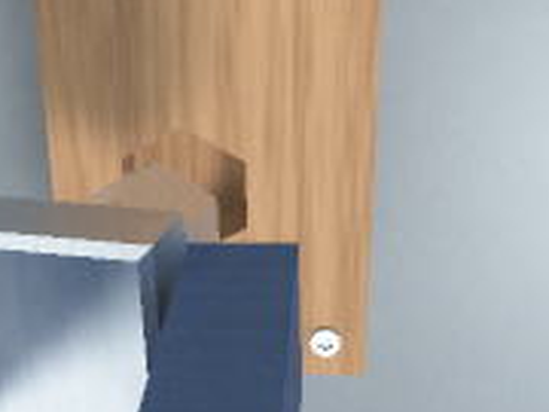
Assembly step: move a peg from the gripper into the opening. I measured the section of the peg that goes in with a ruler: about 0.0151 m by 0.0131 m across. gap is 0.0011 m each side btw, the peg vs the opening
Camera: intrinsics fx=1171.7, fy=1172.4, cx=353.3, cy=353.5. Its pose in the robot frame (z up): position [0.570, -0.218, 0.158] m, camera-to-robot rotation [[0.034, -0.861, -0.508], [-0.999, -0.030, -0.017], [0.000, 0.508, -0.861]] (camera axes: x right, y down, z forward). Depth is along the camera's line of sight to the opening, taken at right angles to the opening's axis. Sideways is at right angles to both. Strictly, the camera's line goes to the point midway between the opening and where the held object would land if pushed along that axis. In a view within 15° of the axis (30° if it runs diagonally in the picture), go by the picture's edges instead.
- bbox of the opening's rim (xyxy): [122, 130, 246, 253]
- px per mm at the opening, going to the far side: 7.3
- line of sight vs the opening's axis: 24 degrees
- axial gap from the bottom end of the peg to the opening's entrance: 19.8 mm
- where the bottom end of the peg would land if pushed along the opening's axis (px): (185, 158)
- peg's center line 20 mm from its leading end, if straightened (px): (132, 312)
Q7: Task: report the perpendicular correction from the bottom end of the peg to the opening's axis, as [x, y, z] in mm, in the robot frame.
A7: [-4.7, 0.2, 0.0]
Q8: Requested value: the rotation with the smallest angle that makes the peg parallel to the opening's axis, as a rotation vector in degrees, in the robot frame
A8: [12, -2, 0]
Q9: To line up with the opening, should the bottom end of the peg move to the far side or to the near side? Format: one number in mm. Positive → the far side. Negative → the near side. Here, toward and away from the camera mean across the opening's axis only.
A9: 4.5
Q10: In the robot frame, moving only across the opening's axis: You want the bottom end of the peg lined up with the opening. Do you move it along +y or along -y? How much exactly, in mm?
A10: +y, 0.2 mm
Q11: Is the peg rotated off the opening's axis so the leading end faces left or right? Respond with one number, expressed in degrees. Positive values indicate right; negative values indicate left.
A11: 12
